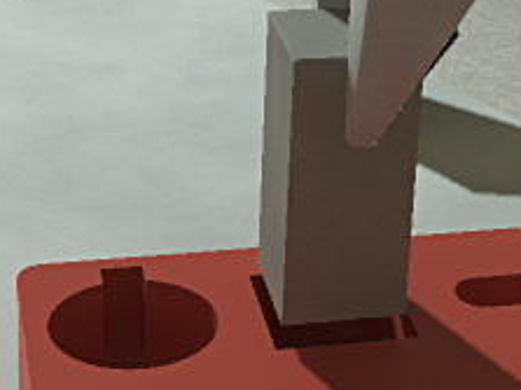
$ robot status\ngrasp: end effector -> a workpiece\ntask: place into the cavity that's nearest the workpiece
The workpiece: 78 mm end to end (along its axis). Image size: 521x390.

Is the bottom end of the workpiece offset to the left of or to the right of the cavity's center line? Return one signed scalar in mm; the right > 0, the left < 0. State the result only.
-0.9
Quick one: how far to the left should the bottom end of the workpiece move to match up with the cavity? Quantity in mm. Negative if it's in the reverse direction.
-0.9
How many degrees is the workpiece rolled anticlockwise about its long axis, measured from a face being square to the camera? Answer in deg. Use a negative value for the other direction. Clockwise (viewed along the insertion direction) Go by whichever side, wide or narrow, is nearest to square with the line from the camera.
+14
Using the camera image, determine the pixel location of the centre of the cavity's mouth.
[332, 305]
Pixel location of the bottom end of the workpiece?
[330, 289]
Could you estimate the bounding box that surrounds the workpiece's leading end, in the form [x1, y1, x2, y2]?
[260, 255, 401, 325]
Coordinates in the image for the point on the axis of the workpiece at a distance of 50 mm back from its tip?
[339, 128]
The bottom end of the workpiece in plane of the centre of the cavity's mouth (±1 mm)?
no
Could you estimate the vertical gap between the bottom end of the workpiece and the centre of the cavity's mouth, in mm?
5.5 mm
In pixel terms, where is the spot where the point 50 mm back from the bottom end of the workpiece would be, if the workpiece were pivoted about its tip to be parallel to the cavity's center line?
[339, 128]
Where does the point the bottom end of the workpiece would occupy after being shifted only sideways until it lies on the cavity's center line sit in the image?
[333, 288]
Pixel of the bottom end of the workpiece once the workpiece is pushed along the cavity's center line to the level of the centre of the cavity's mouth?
[329, 306]
